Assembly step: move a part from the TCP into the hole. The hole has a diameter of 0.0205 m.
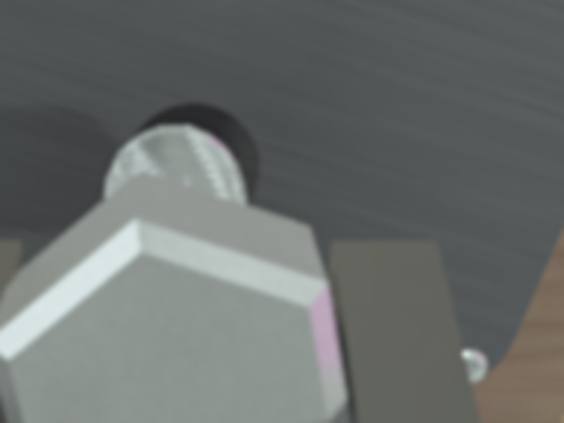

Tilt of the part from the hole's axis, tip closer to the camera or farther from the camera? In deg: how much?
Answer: 0 degrees
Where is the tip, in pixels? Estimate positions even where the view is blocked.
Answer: [175, 190]
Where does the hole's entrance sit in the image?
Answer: [192, 169]
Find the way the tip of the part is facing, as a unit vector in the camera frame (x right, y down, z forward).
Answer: [0.00, -0.30, 0.95]
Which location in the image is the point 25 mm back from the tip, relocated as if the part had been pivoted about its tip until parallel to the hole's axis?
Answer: [174, 248]
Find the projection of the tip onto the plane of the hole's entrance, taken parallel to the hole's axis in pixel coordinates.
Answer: [175, 171]
